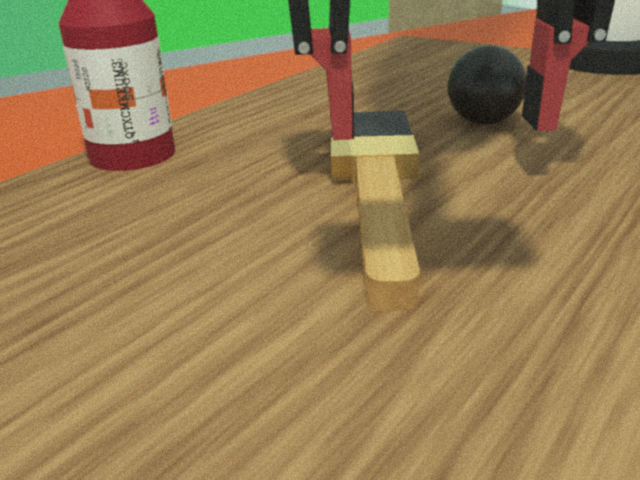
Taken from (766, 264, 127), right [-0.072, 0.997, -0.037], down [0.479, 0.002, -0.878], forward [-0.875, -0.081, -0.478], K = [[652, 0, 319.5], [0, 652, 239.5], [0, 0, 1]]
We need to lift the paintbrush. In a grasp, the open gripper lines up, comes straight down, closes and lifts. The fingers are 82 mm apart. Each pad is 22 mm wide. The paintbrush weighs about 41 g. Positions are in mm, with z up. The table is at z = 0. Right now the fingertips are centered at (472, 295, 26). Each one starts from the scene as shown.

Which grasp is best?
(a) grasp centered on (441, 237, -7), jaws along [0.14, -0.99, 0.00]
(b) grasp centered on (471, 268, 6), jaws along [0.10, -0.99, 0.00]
(b)

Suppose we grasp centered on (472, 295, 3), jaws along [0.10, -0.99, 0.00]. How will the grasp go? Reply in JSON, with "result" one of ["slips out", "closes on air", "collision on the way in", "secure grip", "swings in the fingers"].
{"result": "collision on the way in"}

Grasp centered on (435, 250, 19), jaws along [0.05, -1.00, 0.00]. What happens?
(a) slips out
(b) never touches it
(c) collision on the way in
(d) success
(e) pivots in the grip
b

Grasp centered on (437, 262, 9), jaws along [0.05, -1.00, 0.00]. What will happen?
It's held firmly, and lifts cleanly.

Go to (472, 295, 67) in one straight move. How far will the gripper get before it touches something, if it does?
All the way
